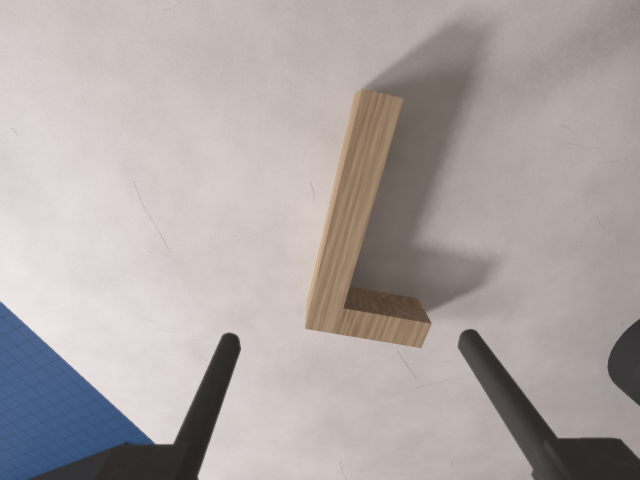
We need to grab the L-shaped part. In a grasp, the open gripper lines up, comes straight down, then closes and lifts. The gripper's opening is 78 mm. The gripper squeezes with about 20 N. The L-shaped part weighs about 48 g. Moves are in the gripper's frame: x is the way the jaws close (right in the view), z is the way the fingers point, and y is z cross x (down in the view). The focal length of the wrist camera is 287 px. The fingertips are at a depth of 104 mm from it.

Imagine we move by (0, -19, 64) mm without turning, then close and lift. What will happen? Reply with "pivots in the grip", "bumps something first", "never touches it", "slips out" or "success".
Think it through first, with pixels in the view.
Open fingertips: (266, 230) and (409, 228)
Their height above the table: 10 mm
Way in: clear.
The fingers overlap it by 15 mm from their tips.
Width at the pads: 18 mm
Once gripped, the pads press on it about 10° from head-on.
Weight: about 48 g
Center of mass: (355, 253), 15 mm horizontally from the middle of where it's gripped
The pads can hold that.
Answer: success

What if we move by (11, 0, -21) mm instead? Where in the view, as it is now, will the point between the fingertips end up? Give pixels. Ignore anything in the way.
(393, 386)

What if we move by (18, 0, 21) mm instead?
(386, 303)

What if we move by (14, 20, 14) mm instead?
(376, 353)

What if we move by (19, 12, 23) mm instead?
(385, 324)

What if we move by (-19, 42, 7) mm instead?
(302, 404)

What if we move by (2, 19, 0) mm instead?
(353, 377)

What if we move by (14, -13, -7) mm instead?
(395, 322)
